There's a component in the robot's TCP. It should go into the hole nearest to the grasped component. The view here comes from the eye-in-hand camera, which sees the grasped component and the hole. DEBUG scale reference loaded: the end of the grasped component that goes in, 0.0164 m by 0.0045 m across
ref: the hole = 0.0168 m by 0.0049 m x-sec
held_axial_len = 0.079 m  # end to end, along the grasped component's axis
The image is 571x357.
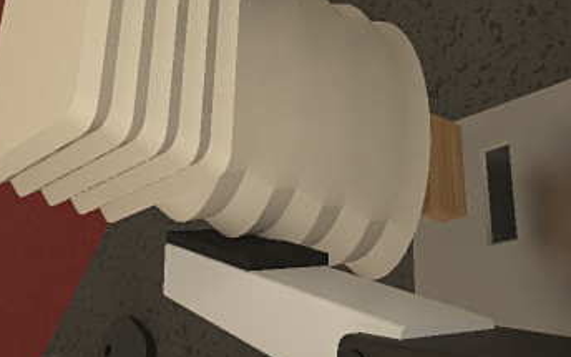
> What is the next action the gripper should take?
It's lined up and straight, so guide it straight in.
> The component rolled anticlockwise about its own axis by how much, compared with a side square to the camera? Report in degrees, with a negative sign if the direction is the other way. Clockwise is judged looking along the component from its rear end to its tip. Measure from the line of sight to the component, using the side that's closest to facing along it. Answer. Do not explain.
31
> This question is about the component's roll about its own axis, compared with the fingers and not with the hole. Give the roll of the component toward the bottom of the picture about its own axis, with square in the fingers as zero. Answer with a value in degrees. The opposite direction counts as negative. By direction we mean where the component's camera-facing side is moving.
-22
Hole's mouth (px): (498, 192)
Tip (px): (453, 174)
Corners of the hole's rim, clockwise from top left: (482, 151), (505, 143), (514, 236), (490, 242)
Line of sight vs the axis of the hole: 42°
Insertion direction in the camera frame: [0.83, 0.33, 0.44]
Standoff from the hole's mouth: 11.0 mm
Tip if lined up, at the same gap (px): (454, 174)
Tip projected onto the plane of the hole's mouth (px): (497, 191)
